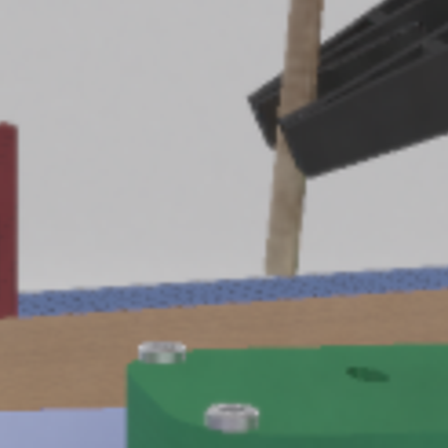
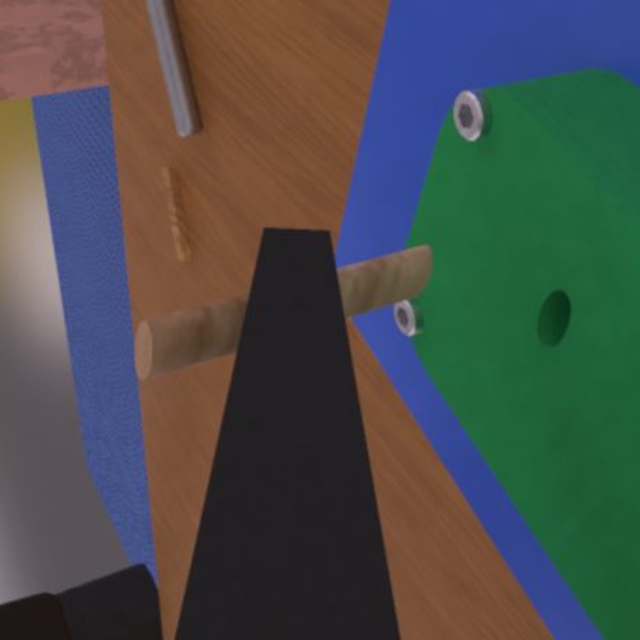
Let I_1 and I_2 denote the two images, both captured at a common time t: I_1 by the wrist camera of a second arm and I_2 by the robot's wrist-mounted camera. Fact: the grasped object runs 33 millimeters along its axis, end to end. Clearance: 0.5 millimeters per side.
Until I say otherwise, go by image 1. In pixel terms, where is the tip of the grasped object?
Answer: (280, 275)
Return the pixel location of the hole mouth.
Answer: (367, 374)
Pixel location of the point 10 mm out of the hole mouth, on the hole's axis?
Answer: (371, 287)
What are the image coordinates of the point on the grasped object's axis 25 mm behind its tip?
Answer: (302, 49)
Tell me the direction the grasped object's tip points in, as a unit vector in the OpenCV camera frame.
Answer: [-0.09, 0.99, 0.10]
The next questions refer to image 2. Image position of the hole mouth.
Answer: (553, 319)
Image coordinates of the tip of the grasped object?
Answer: (418, 271)
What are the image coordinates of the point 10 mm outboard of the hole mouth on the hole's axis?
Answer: (477, 343)
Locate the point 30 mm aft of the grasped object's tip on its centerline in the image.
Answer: (169, 343)
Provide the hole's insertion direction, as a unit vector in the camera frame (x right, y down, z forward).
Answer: [0.88, -0.26, 0.41]
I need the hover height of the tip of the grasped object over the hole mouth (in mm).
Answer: 11 mm
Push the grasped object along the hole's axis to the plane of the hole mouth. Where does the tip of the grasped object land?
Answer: (504, 249)
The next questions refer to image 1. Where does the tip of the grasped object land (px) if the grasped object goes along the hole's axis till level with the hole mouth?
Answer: (277, 375)
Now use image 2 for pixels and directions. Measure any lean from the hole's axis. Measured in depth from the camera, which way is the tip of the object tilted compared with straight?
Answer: Away from the camera
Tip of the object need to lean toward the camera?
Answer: Yes
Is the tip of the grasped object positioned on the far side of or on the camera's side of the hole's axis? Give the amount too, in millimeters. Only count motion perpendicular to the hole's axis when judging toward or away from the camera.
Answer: Far side, 5 mm
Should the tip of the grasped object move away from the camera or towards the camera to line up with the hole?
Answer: Towards
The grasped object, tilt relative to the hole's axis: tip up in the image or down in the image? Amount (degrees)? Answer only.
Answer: Up, 1 deg
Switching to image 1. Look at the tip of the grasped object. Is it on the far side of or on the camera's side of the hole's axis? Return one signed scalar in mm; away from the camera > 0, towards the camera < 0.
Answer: -2
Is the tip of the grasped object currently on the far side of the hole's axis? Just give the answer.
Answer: No
